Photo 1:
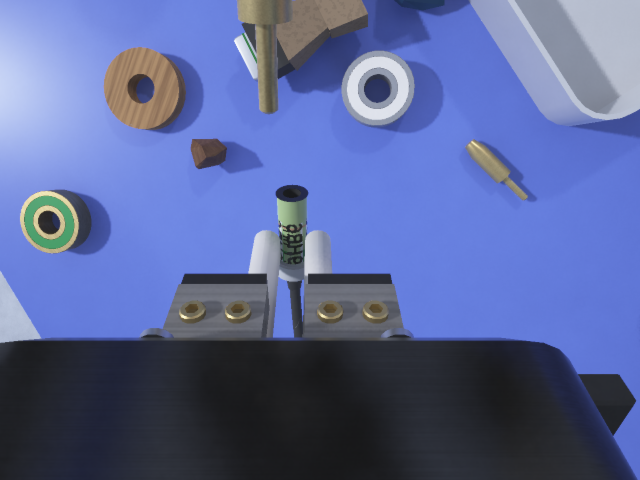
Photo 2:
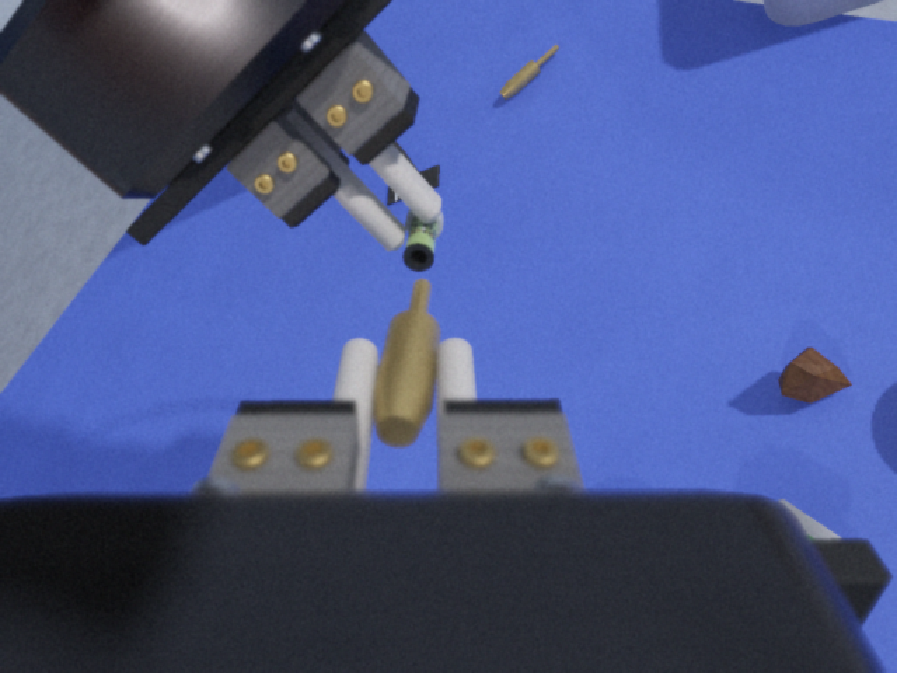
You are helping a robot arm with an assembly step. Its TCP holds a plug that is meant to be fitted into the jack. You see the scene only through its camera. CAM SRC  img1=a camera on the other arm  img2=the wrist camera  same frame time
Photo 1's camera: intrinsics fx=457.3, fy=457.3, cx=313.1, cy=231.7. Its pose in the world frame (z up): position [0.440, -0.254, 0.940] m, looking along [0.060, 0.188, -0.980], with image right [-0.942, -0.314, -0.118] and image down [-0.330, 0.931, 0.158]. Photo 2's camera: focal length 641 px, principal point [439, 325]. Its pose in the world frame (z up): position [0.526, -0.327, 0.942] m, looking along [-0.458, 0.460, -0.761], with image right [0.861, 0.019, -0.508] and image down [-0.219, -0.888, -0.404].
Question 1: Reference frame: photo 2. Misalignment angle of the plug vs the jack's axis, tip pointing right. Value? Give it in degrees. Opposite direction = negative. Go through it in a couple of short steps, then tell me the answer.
Tip at [422, 285]
30 mm back along its center line: [407, 370]
If it were straight, that would be at [410, 369]
The difference has a component of 2.4 px left
At about 5.78 px/mm, that's 2.4 / 5.78 = 0.4 mm
Its rear end leans asin(0.4 / 30) = 1° that way, so its tip points right
So: +1
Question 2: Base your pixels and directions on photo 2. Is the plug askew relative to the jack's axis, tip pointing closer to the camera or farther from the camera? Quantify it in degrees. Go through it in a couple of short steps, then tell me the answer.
Tip at [422, 285]
30 mm back along its center line: [407, 370]
If it were straight, that would be at [410, 369]
The difference has a component of 1.7 px farther from the camera
At about 4.64 px/mm, that's 1.7 / 4.64 = 0.4 mm
Its rear end leans asin(0.4 / 30) = 1° that way, so its tip points closer to the camera
So: closer, 1°
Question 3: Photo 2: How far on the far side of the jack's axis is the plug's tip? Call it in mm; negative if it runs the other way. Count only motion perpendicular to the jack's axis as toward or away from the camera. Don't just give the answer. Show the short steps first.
Photo 2: tip at [422, 285], jack at [418, 257]
Photo 1: tip at [269, 111], jack at [291, 193]
Let g be the gap along the axis, d the offset away from photo 2's camera, and s the offset to the right in photo 2
s ≈ 1.9 mm
In photo 2 it looks 5.7 mm out along the axis: 0.45 g + 0.89 d - 0.01 s = 5.7
In photo 1 it looks 17.1 mm out along the axis: 0.86 g + 0.31 d + 0.41 s = 17.1
Solving: g = 20.4 mm, d = -3.9 mm
So: -3.9
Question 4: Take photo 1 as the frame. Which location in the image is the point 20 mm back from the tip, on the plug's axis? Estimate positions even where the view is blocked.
[265, 6]
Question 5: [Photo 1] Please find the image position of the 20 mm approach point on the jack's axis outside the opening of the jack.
[289, 112]
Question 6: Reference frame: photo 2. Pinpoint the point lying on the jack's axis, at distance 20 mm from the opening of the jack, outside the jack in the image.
[411, 298]
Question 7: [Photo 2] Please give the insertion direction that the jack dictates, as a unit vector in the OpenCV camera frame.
[0.05, -0.53, 0.84]
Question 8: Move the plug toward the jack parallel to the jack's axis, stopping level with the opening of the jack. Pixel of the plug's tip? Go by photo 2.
[428, 244]
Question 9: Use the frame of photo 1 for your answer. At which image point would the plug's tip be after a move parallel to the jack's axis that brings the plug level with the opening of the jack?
[273, 195]
